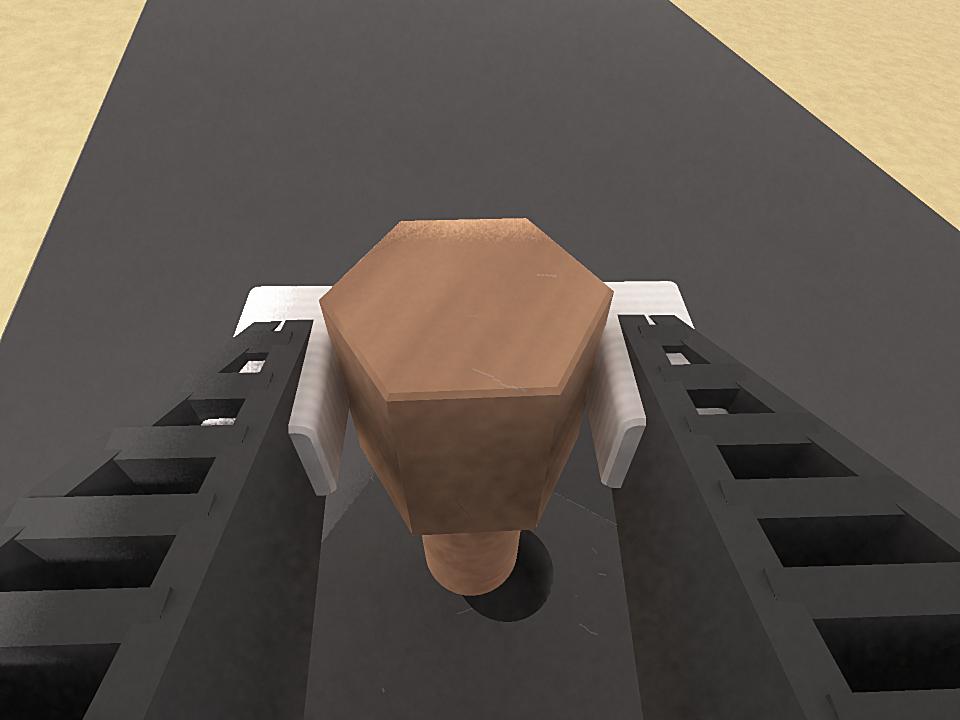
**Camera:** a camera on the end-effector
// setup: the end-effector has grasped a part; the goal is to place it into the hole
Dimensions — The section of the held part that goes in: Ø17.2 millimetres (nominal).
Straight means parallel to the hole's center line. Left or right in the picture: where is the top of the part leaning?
Left
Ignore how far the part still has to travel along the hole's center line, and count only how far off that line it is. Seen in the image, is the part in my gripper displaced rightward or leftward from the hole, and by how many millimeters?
Leftward, 7.2 mm
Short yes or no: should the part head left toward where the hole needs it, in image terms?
No
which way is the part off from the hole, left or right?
left
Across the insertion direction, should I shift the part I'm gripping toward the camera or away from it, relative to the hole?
I should shift it away from the camera.
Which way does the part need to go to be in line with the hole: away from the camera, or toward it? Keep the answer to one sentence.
It needs to go away from the camera.
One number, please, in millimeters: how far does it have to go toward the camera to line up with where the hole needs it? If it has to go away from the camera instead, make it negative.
-2.7 mm
